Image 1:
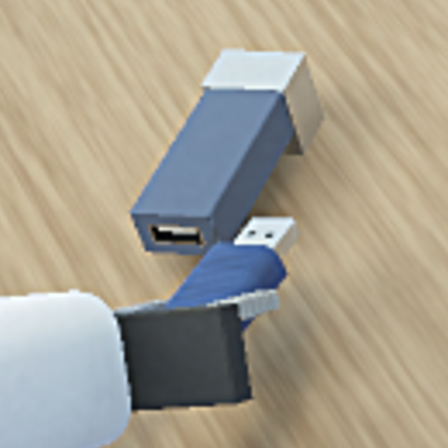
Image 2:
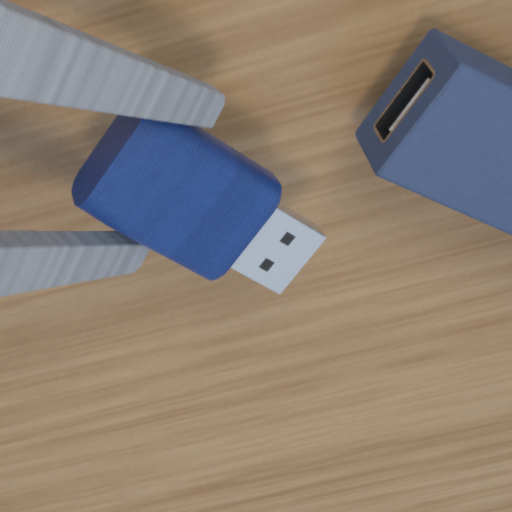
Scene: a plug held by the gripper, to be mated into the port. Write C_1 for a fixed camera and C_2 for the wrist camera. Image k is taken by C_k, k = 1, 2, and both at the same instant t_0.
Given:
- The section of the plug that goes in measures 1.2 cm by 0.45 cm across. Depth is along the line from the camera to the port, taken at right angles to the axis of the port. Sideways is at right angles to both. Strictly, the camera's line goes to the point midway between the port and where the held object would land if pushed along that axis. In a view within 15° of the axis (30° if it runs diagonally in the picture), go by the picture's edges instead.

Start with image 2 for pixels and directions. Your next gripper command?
Tilt the plug's rear end 8° toward the bottom of the picture and 4° further from the camera, pivoting on its tip. Turn it 10° clockwise, as seen from its rear end. Shift the plug 28.7 mm toward the top of the picture and 5.0 mm nearer to the camera. Then guide it straight in.
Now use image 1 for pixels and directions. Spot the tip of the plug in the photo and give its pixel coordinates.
(277, 225)
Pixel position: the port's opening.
(176, 235)
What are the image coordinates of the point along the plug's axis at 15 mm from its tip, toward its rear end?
(243, 268)
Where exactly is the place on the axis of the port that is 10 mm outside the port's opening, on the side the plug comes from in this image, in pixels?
(159, 263)
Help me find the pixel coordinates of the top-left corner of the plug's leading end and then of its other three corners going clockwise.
(252, 217), (294, 218), (302, 234), (260, 232)
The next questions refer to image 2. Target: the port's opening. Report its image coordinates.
(403, 101)
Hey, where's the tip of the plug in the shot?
(299, 260)
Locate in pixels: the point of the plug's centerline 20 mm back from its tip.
(201, 204)
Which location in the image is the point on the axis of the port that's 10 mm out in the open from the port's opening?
(349, 75)
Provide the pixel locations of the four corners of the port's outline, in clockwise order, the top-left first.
(423, 60), (434, 74), (383, 141), (375, 125)
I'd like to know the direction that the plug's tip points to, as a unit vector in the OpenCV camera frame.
[0.81, 0.44, 0.40]
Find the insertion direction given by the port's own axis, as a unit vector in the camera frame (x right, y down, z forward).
[0.89, 0.33, 0.32]
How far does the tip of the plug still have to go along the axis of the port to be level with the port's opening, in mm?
2.0 mm
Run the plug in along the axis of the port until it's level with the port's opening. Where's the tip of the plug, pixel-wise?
(309, 264)
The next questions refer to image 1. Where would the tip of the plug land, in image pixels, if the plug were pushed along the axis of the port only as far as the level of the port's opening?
(280, 220)
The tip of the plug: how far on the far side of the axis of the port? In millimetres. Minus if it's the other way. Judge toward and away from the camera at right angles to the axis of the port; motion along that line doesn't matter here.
-22.4
